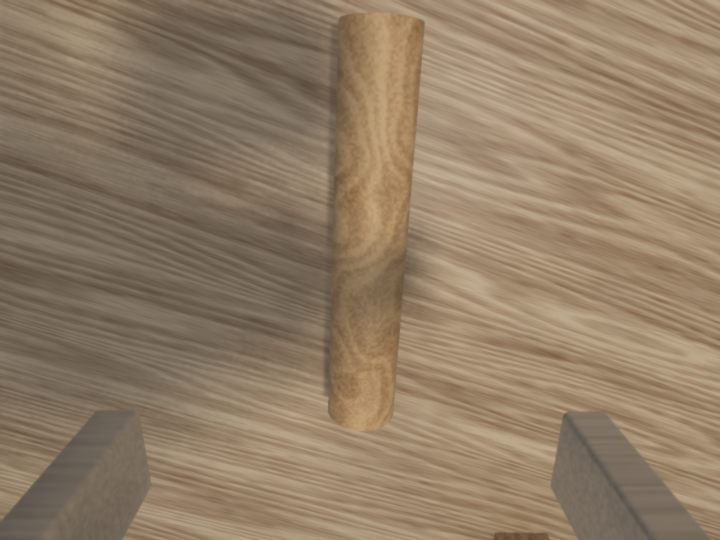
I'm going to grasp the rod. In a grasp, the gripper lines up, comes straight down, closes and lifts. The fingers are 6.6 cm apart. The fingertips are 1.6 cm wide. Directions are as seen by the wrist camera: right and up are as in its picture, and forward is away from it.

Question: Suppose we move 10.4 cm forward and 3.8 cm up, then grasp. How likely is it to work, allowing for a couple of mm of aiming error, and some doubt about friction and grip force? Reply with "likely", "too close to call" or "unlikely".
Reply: too close to call
